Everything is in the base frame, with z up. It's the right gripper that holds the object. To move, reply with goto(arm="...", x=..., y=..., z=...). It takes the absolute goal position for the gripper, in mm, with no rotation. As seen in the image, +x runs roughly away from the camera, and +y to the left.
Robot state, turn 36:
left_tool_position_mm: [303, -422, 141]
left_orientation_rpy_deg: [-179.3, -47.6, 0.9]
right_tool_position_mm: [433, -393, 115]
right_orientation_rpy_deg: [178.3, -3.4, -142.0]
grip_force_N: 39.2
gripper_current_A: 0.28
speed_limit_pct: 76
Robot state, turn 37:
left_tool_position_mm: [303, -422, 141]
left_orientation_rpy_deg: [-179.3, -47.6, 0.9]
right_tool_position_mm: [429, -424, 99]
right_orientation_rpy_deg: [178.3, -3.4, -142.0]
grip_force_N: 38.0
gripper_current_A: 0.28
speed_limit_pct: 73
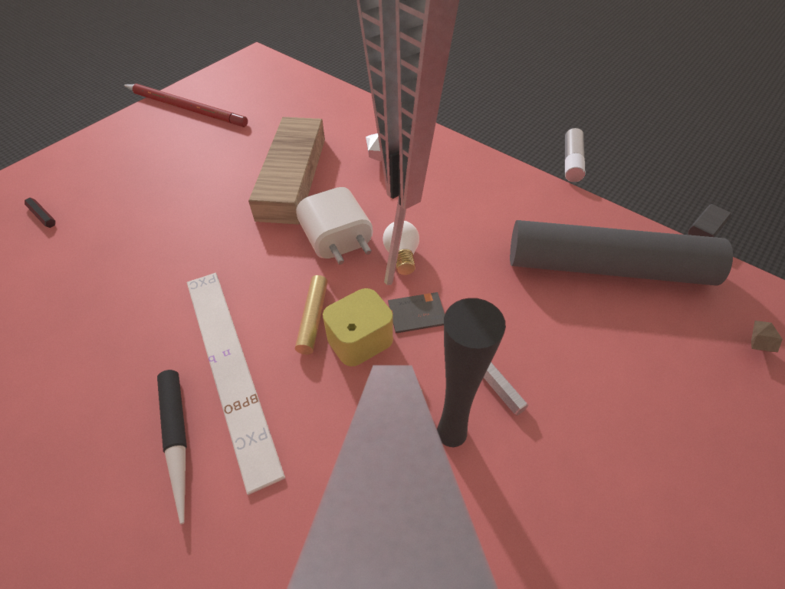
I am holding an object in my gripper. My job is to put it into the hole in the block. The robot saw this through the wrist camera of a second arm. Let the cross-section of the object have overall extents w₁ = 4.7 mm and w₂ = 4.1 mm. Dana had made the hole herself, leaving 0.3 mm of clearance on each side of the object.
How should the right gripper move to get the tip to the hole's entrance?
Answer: goto(arm="right", x=414, y=-404, z=79)
